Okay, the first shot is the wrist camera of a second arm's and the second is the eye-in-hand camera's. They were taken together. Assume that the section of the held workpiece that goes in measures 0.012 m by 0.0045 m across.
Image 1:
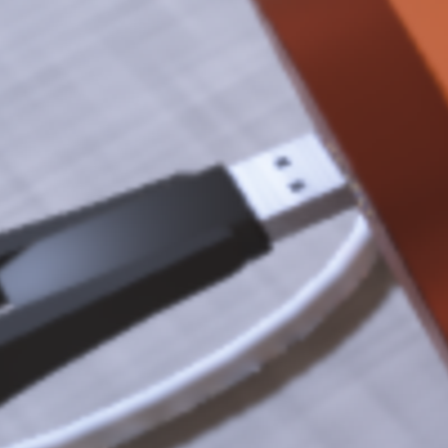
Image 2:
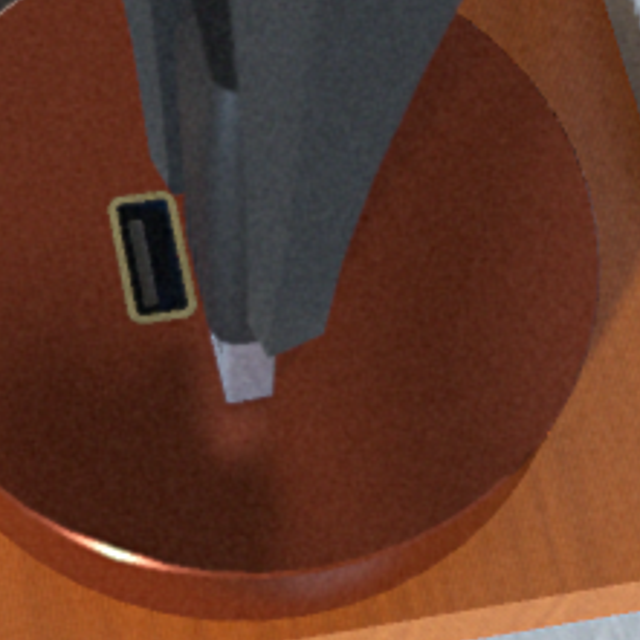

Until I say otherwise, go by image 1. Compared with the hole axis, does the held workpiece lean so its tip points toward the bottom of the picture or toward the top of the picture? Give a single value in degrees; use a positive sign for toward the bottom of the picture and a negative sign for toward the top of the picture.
0
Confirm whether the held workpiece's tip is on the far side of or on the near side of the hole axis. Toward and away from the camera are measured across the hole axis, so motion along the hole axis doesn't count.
far side
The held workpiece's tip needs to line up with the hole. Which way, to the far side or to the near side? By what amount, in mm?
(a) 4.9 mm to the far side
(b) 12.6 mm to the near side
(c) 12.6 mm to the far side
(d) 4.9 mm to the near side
b
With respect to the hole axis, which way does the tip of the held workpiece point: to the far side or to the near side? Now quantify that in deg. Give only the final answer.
far side, 3°
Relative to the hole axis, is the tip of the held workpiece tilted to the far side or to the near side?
far side
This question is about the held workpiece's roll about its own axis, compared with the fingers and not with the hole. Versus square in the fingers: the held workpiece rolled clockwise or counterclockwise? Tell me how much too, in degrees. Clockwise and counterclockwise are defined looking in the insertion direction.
clockwise, 15°
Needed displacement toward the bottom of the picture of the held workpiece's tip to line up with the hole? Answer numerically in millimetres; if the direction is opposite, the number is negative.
3.0
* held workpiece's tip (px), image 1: [336, 168]
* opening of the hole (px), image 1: [353, 186]
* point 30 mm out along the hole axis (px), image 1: [118, 288]
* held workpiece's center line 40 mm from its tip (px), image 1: [29, 300]
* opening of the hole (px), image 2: [152, 256]
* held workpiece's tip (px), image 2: [237, 345]
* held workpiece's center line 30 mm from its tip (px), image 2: [238, 140]
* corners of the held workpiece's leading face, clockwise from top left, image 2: [201, 297], [246, 288], [273, 395], [227, 404]
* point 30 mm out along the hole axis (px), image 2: [149, 45]
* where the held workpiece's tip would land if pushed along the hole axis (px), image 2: [237, 348]
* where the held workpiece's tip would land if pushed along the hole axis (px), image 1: [340, 167]
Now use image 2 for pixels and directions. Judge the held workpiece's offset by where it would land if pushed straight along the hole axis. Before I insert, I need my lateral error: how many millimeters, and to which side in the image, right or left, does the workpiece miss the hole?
8.6 mm, right
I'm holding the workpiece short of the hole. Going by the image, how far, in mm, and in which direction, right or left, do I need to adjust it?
8.6 mm, left
